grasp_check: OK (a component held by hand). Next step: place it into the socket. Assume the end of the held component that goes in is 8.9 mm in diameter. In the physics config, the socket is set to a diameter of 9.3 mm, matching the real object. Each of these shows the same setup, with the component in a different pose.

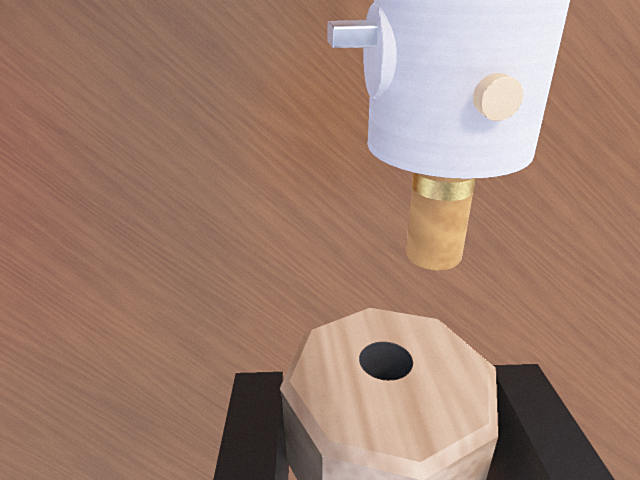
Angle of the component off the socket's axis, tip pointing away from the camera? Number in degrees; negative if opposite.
0
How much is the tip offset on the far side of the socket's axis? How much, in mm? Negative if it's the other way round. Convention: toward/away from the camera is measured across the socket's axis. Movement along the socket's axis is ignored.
+4.3
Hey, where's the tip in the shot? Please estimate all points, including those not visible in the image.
(433,255)
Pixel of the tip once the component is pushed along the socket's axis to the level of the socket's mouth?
(420,348)

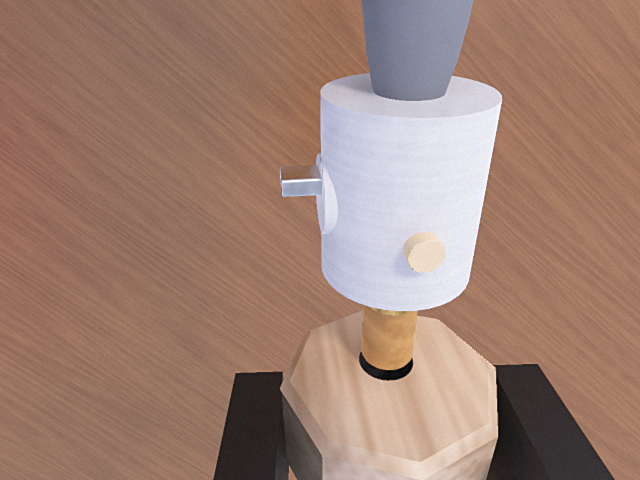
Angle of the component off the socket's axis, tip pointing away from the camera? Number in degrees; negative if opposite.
0
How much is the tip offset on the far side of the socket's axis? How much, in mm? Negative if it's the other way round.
0.0
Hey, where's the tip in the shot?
(386,352)
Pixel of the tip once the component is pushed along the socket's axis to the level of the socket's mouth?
(385,360)

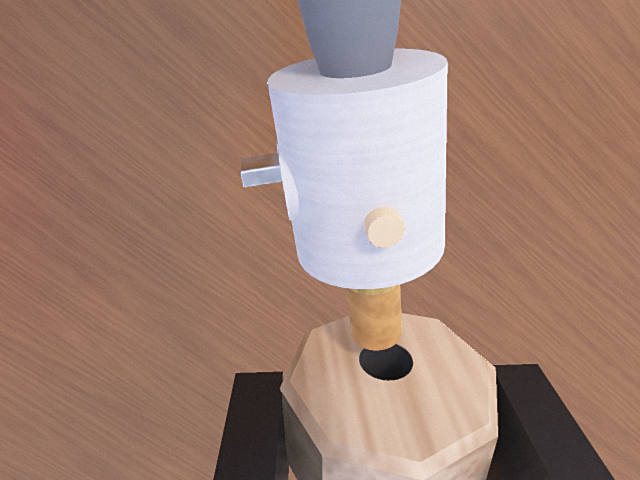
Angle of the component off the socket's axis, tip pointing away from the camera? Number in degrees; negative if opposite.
+1
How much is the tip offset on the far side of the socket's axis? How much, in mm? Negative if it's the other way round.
+1.5
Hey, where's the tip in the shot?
(376,333)
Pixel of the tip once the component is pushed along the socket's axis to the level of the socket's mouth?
(375,353)
